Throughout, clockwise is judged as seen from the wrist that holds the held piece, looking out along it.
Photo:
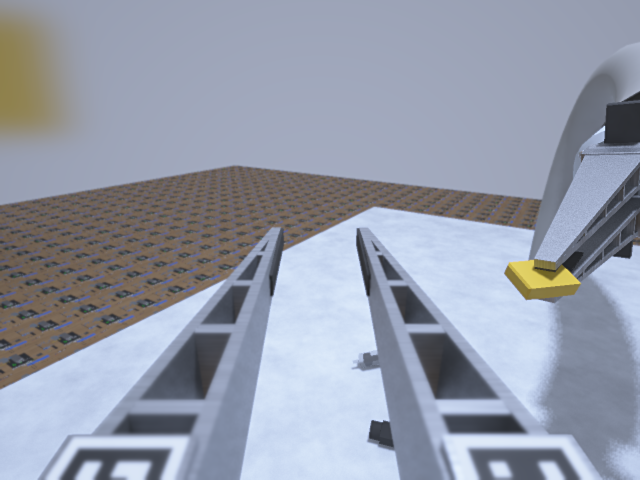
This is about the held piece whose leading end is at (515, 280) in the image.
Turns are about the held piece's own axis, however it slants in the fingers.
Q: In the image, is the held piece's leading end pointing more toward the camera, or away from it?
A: Toward
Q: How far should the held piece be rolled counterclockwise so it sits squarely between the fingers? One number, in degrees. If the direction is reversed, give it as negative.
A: -18
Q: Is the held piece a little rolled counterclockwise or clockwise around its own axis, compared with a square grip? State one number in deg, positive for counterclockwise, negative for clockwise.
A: 18
